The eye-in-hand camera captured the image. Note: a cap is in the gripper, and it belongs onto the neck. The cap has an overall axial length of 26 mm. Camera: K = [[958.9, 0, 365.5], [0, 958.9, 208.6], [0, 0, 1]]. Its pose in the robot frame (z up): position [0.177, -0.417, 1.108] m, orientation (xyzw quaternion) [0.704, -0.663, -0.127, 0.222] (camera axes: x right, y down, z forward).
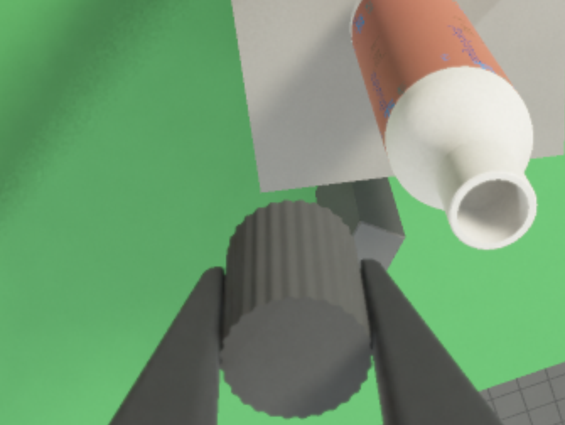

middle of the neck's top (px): [493, 211]
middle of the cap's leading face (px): [292, 256]
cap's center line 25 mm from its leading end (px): [296, 353]
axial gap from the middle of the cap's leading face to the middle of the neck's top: 7 mm
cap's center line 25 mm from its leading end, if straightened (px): [300, 353]
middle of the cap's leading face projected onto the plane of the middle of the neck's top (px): [289, 233]
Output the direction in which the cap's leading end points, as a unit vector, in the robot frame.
[0.00, -0.02, -1.00]
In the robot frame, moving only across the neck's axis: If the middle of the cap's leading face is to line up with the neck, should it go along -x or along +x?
+x
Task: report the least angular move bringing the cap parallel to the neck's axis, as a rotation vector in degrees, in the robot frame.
[1, 0, 0]
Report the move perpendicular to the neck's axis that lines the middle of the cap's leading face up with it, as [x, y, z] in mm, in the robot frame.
[4.9, -33.6, 0.0]
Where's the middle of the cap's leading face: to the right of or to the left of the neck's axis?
left
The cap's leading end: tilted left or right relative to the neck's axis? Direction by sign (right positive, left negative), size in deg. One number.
+1
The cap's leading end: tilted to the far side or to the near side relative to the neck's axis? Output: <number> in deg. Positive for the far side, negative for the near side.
0
